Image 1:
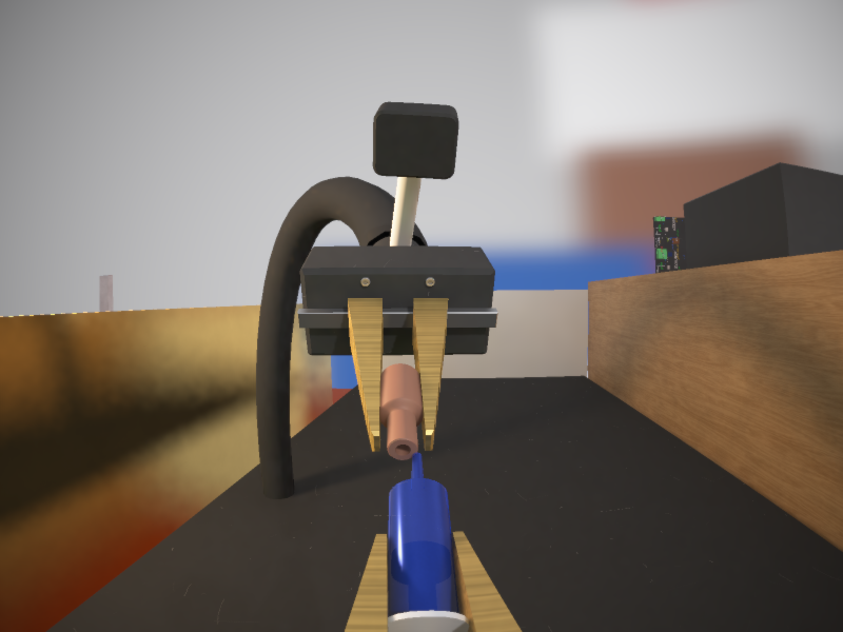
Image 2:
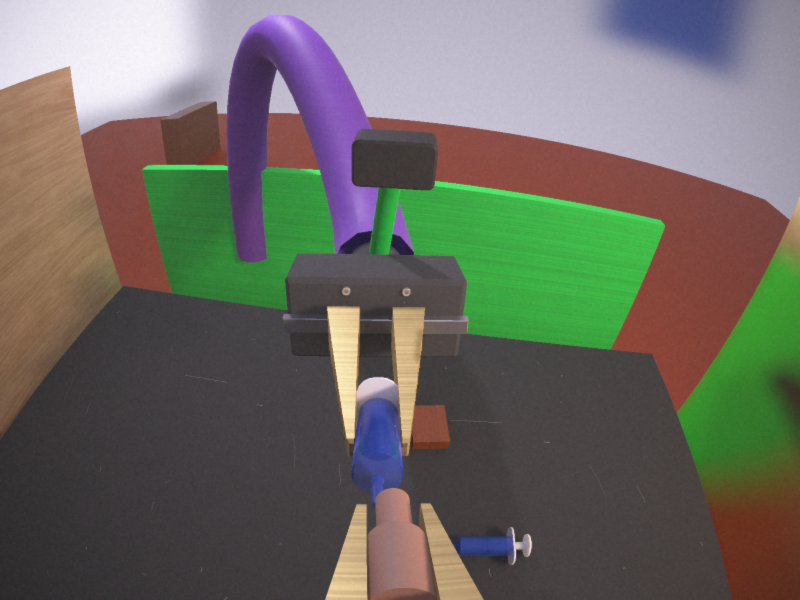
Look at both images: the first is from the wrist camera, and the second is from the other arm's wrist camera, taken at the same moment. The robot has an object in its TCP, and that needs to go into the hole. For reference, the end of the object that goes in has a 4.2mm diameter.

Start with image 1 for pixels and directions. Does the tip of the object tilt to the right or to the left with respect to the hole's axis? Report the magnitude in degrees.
2° right

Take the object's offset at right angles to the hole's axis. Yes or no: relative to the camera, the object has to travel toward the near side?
Yes

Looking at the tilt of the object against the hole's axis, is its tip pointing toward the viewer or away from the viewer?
toward

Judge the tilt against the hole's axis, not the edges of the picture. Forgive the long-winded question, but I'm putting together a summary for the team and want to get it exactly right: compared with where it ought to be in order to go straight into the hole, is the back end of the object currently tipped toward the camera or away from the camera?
Away

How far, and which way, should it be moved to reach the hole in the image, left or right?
4.6 mm left

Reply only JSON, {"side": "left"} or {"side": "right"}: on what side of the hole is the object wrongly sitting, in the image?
{"side": "right"}

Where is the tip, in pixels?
[416, 455]

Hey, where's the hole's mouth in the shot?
[402, 450]

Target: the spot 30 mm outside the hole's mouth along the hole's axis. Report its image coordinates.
[406, 519]

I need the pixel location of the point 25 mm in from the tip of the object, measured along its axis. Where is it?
[419, 514]

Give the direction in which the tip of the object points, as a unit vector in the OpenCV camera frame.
[-0.04, -0.48, 0.88]

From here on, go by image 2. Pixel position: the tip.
[377, 505]

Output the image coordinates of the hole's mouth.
[392, 500]

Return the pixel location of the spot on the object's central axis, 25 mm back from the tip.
[377, 464]

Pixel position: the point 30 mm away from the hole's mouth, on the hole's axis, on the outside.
[388, 448]

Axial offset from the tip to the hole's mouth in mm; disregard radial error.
0.2 mm

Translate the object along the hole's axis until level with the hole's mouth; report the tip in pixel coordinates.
[377, 506]

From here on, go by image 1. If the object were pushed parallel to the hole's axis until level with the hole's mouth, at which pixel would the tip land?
[416, 455]
